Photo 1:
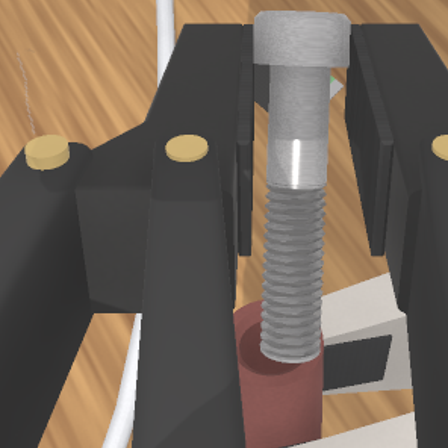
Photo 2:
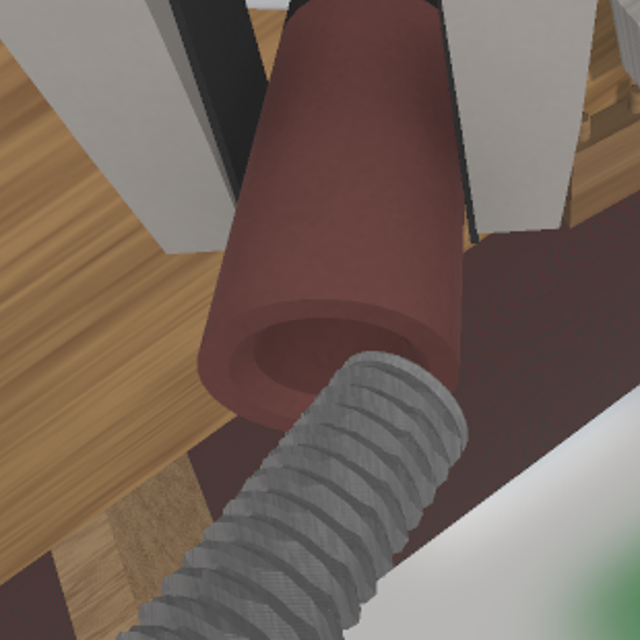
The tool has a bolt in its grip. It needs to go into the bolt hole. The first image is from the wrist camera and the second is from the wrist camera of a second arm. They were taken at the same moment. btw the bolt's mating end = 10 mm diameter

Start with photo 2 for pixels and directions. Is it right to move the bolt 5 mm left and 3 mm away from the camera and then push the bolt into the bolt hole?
No. Tilt the bolt's tail end 28.7° right and 4.8° away from the camera, pivoting on its tip. Then make that move, and guide it straight in.
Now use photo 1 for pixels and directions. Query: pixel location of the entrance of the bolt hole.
[271, 340]
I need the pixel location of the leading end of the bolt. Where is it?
[290, 350]
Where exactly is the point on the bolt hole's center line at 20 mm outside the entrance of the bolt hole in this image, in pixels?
[268, 253]
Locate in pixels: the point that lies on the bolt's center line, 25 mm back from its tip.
[295, 195]
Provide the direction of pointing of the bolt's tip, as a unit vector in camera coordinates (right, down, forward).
[-0.04, 1.00, 0.00]
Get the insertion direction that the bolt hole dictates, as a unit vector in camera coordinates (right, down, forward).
[0.03, 0.88, 0.48]
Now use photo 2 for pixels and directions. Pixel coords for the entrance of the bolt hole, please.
[331, 374]
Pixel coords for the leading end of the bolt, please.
[405, 404]
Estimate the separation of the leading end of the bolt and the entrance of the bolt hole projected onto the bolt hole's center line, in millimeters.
4
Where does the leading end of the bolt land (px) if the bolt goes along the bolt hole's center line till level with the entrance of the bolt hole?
[409, 354]
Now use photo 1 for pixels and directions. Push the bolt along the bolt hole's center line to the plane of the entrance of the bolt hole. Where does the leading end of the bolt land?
[290, 366]
